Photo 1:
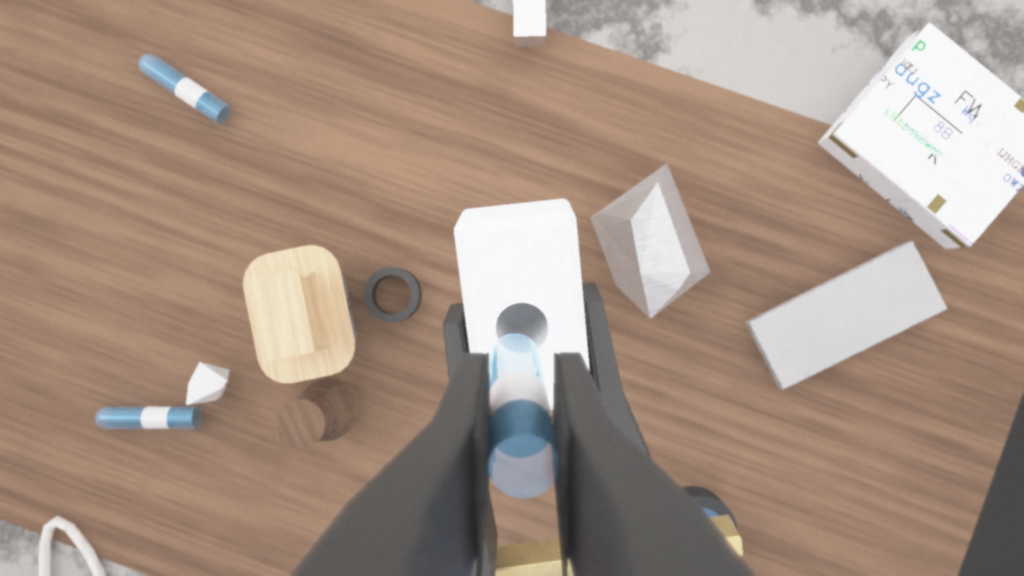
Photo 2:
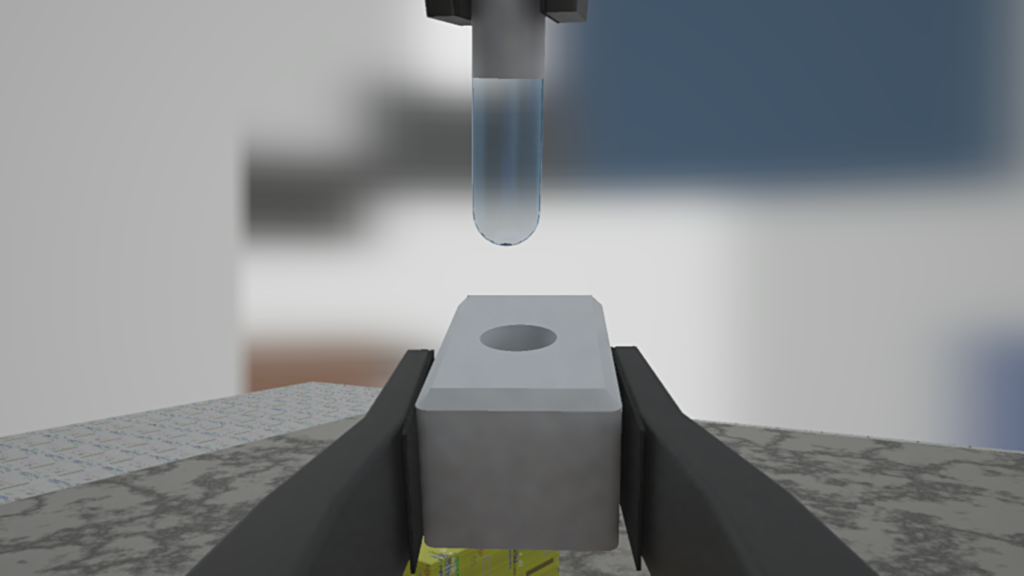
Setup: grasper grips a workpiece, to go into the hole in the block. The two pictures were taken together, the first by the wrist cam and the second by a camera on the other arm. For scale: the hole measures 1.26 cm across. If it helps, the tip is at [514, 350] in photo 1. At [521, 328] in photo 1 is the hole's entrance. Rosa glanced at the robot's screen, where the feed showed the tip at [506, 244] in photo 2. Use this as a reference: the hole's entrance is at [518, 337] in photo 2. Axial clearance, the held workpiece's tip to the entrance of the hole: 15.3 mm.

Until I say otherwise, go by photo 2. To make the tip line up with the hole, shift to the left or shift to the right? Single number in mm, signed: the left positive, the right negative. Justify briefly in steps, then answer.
Tip at [506, 244], hole at [518, 337]
Gap along the axis ≈ 15.3 mm
Pushed straight in, it lands at [508, 337]
Its miss has a component of 9.9 px to the left
Scale that way ≈ 6.18 px/mm
Offset = 9.9 / 6.18 = 1.6 mm
So: -1.6

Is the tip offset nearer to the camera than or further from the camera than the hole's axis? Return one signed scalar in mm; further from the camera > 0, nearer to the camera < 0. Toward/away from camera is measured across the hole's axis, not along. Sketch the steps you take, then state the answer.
Photo 2: tip at [506, 244], hole at [518, 337]
Photo 1: tip at [514, 350], hole at [521, 328]
Let g be the gap along the axis, d the offset away from photo 2's camera, and s the offset to the right in photo 2
s ≈ -1.6 mm
In photo 2 it looks 14.4 mm out along the axis: 0.94 g + 0.34 d = 14.4
In photo 1 it looks 4.8 mm out along the axis: 0.3 g - 0.94 d - 0.16 s = 4.8
Solving: g = 15.3 mm, d = 0.0 mm
So: 0.0

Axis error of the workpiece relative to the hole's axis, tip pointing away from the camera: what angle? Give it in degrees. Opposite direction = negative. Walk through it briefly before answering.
If it were straight, the workpiece would be seen about 77° from end-on
It's seen about 76° from end-on
Its back end leans 77 - 76 = 1° nearer to the camera, so its tip points further from the camera
So: +1

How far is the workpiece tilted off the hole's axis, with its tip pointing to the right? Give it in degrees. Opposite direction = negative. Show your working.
Tip at [506, 244]
30 mm back along its center line: [508, 41]
If it were straight, that would be at [501, 42]
The difference has a component of 7.0 px to the right
At about 6.94 px/mm, that's 7.0 / 6.94 = 1.0 mm
Its back end leans asin(1.0 / 30) = 2° that way, so its tip points to the left
So: -2
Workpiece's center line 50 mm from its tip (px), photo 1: [524, 466]
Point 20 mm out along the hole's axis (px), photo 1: [522, 357]
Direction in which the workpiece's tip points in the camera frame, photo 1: [-0.02, -0.26, 0.96]
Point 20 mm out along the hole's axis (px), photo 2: [515, 215]
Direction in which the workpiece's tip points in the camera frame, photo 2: [-0.01, 0.95, 0.30]
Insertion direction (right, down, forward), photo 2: [0.02, 0.96, 0.28]
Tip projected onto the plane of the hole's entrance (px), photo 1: [515, 328]

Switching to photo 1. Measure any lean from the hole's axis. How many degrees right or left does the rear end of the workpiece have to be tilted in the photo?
2° left.

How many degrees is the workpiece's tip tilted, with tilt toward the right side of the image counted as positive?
-2°
